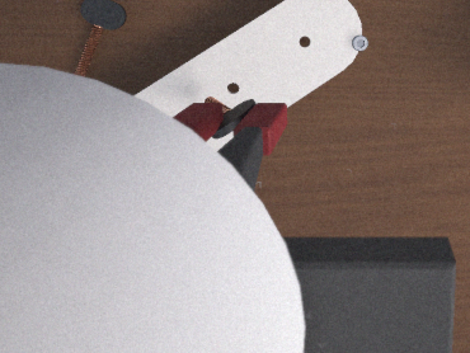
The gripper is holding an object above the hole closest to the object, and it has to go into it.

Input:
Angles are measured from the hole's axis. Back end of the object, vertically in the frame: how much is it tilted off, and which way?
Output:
3°, up
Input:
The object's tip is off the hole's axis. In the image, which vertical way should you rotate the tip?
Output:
Up
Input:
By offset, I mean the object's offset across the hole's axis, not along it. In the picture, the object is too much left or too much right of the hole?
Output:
Too much left
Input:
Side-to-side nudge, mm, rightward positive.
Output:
8 mm
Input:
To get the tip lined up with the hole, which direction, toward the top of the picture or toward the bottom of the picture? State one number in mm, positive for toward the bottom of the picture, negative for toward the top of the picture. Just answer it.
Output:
-3
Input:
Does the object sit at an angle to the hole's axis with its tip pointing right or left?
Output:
Left
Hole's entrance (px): (233, 88)
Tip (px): (209, 101)
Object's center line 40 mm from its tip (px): (237, 121)
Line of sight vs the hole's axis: 11°
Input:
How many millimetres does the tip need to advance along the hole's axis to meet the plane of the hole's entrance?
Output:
Unclear from nearly end-on: roughly 0 to 19 mm. A side view would help.
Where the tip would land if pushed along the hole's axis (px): (211, 97)
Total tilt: 16°
